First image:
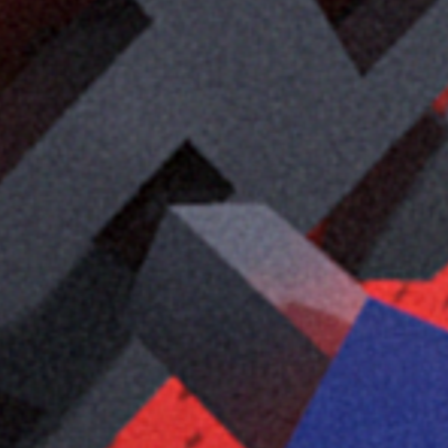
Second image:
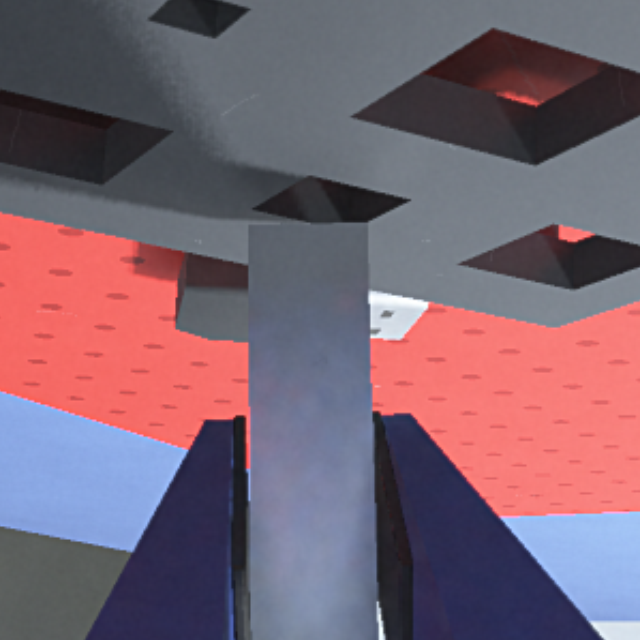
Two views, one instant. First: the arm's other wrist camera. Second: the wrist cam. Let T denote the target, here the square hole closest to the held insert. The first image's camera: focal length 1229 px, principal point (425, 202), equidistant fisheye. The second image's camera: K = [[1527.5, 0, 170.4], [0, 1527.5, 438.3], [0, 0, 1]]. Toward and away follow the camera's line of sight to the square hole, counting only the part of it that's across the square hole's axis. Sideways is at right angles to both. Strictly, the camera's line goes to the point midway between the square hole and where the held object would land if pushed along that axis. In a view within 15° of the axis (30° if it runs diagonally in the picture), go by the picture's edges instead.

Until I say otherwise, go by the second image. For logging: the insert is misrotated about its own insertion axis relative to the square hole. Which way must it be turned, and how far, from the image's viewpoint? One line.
clockwise 30 degrees

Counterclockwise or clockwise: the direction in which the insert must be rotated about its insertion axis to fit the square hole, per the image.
clockwise

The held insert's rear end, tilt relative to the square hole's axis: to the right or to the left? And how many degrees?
3° right

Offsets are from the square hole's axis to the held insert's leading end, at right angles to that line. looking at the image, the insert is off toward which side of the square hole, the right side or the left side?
the left side

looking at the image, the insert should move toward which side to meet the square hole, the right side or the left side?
the right side

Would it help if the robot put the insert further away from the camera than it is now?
No

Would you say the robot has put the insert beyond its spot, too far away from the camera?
Yes

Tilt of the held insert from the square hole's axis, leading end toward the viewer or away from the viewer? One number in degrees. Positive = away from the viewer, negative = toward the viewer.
+4

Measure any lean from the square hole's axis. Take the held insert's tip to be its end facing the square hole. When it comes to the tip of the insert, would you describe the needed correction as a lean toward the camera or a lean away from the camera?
Toward
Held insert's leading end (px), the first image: (193, 261)
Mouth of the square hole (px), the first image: (166, 213)
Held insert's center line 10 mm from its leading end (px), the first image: (256, 321)
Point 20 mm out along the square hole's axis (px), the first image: (299, 344)
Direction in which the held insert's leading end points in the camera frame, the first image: [-0.69, -0.55, 0.47]
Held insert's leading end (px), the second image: (306, 246)
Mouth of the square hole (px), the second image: (330, 204)
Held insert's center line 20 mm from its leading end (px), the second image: (309, 413)
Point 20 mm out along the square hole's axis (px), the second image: (322, 374)
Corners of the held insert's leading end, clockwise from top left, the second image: (247, 224), (367, 222), (361, 266), (250, 268)
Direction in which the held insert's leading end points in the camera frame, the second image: [0.01, -0.97, 0.26]
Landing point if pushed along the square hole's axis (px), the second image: (308, 207)
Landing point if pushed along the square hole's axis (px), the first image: (165, 232)

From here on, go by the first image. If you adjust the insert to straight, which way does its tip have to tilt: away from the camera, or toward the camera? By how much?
Toward the camera, 5 degrees

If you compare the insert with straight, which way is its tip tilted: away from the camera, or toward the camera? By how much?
Away from the camera, 5 degrees
